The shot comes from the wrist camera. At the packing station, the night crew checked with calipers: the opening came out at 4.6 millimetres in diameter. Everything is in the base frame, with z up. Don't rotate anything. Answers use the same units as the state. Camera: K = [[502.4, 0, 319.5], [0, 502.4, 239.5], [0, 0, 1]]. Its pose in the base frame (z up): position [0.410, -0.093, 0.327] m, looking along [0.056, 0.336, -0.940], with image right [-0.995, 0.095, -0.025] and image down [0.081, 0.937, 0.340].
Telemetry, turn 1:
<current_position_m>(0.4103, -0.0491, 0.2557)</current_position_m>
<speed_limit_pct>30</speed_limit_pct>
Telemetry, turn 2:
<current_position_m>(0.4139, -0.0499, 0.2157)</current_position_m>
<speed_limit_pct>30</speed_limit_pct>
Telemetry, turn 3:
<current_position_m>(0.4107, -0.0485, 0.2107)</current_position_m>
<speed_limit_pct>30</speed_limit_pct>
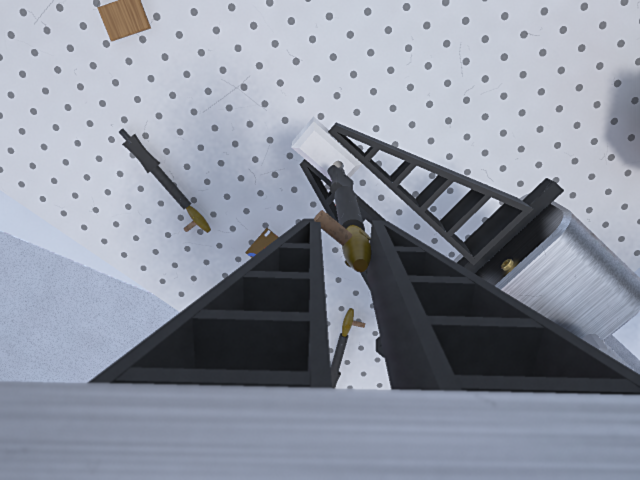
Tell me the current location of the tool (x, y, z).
(0.4107, -0.0485, 0.2107)
